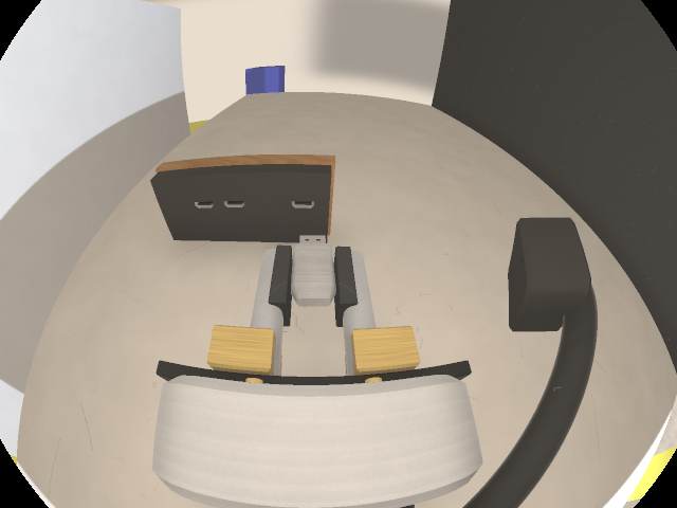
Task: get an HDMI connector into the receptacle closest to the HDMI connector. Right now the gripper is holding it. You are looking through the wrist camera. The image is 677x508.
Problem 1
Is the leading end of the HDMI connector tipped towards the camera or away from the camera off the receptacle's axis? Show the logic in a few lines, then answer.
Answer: If it were straight, the HDMI connector would be seen about 42° from end-on
It's seen about 38° from end-on
Its tail end leans 42 - 38 = 4° towards the camera, so its leading end points away from the camera
So: away
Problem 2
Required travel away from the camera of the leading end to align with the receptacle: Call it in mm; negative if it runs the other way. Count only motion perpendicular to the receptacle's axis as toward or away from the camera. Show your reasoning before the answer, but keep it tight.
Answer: Leading end at [312, 238], receptacle at [302, 204]
Gap along the axis ≈ 30.8 mm
Pushed straight in, it lands at [314, 207]
Its miss has a component of 1.1 px away from the camera
Scale that way ≈ 1.26 px/mm
Offset = 1.1 / 1.26 = 0.9 mm
So: -0.9
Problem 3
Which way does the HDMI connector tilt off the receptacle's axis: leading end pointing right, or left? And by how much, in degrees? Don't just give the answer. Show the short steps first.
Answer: Leading end at [312, 238]
30 mm back along its center line: [313, 277]
If it were straight, that would be at [310, 280]
The difference has a component of 2.3 px right
At about 2.12 px/mm, that's 2.3 / 2.12 = 1.1 mm
Its tail end leans asin(1.1 / 30) = 2° that way, so its leading end points left
So: 2° left
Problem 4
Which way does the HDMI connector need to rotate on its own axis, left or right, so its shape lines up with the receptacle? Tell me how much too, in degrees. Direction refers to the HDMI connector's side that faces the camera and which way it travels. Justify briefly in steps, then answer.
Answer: Across its leading end, its midline runs from [300, 238] to [325, 238]
Matched to the receptacle, that would run from [300, 238] to [325, 238]
So it's rolled about 0°
So: 0°
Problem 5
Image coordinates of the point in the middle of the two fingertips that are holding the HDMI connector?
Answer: [313, 260]
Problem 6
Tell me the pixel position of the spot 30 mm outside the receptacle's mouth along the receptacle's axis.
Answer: [299, 234]
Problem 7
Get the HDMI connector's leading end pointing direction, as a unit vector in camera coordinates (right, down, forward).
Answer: [-0.10, -0.65, 0.75]
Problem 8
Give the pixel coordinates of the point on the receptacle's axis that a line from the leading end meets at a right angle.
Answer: [298, 235]
